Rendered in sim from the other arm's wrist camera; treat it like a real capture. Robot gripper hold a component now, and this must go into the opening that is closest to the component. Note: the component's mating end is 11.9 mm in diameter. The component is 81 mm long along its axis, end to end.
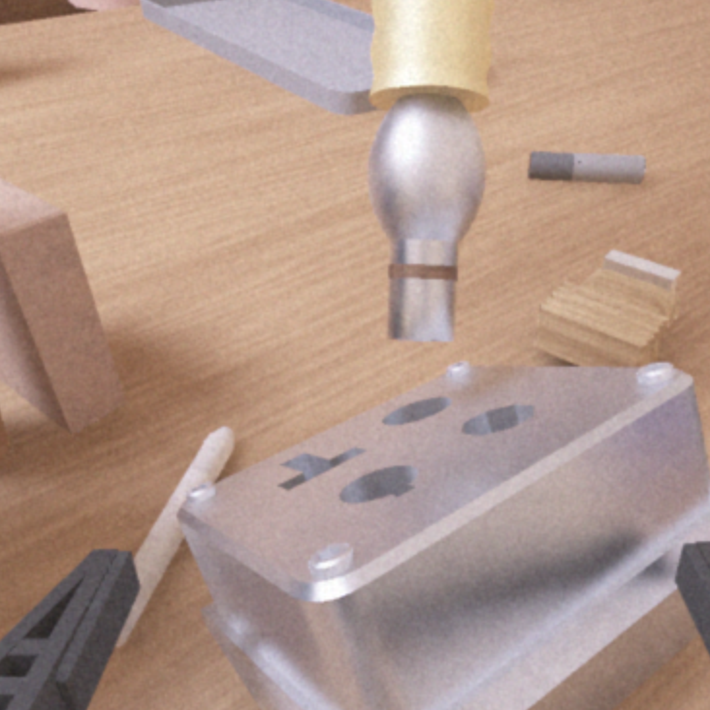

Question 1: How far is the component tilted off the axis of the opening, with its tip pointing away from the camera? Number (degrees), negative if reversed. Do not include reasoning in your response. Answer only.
-6

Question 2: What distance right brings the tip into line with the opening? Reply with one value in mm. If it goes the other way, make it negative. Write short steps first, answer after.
Tip at (420, 339), opening at (416, 410)
Gap along the axis ≈ 13.4 mm
Pushed straight in, it lands at (442, 410)
Its miss has a component of 24.6 px right
Scale that way ≈ 5.48 px/mm
Offset = 24.6 / 5.48 = 4.5 mm
Answer: -4.5

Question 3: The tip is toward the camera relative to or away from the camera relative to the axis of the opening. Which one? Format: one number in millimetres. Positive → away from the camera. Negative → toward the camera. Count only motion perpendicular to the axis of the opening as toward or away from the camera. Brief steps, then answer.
Tip at (420, 339), opening at (416, 410)
Gap along the axis ≈ 13.4 mm
Pushed straight in, it lands at (442, 410)
Its miss has a component of 7.3 px toward the camera
Scale that way ≈ 1.44 px/mm
Offset = 7.3 / 1.44 = 5.1 mm
Answer: -5.1

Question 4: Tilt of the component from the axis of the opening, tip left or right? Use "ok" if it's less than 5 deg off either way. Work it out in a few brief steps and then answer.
Tip at (420, 339)
50 mm back along its center line: (432, 26)
If it were straight, that would be at (325, 31)
The difference has a component of 106.7 px right
At about 6.38 px/mm, that's 106.7 / 6.38 = 16.7 mm
Its back end leans asin(16.7 / 50) = 20° that way, so its tip points left
Answer: left

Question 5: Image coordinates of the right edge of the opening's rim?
(451, 399)

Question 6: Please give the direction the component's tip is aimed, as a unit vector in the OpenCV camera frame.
[-0.03, 0.98, 0.19]

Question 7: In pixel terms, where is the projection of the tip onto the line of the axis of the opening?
(395, 342)
